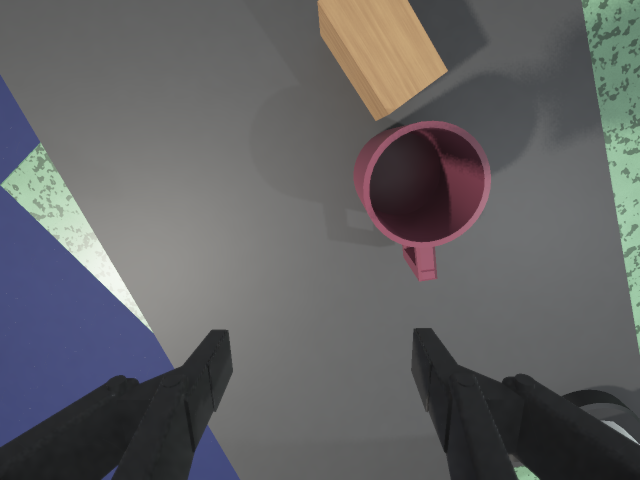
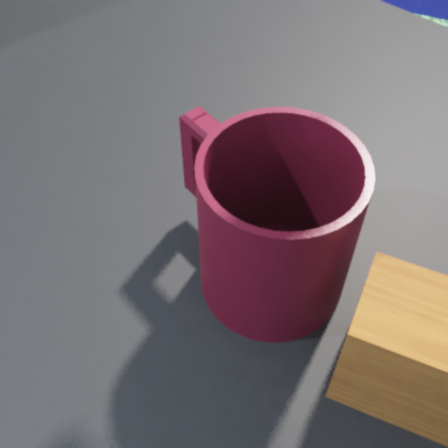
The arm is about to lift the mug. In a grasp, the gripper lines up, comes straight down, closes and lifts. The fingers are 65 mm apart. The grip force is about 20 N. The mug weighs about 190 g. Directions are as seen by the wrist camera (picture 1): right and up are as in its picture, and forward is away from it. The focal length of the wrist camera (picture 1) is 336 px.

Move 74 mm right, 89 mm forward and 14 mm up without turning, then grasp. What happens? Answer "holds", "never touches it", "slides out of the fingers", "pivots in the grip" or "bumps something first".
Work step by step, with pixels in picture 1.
Open fingertips: (386, 282) and (491, 280)
Their height above the table: 81 mm
Way in: clear.
Between the pads: nothing. They close 10 mm short of it.
Answer: never touches it
